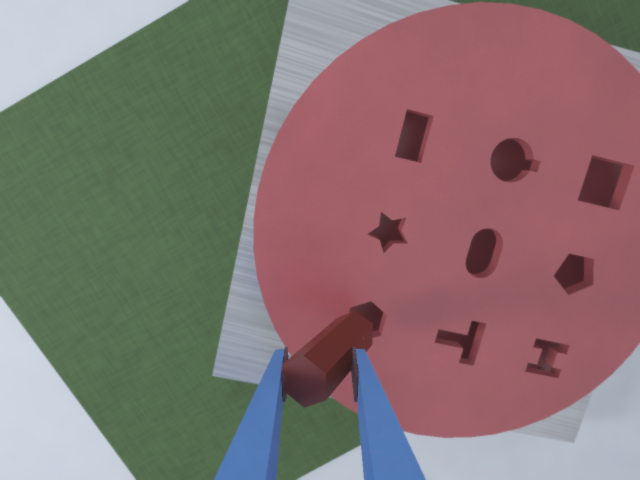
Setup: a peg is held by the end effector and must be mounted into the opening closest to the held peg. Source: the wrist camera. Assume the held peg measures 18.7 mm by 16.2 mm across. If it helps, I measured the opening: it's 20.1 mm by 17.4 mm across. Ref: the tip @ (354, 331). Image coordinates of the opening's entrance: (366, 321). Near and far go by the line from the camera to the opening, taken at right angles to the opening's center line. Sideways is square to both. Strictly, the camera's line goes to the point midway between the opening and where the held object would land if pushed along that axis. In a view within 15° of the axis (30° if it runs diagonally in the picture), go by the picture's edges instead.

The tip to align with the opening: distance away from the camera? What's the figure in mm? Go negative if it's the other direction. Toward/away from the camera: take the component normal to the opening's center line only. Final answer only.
3.9
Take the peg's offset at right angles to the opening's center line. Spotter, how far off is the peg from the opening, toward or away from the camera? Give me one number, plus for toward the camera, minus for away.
+3.9 mm
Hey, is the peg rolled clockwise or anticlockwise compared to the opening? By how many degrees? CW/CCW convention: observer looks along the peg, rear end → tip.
anticlockwise, 13°
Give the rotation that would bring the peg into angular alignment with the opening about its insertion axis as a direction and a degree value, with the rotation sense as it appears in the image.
clockwise 13 deg
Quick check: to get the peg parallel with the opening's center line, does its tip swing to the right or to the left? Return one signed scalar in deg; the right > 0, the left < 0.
-26
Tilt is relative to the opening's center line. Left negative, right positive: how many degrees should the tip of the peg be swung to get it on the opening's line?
-26°
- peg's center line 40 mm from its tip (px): (314, 371)
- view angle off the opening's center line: 22°
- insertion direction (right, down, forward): [-0.05, -0.18, 0.98]
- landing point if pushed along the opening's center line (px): (350, 319)
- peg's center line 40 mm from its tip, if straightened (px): (369, 375)
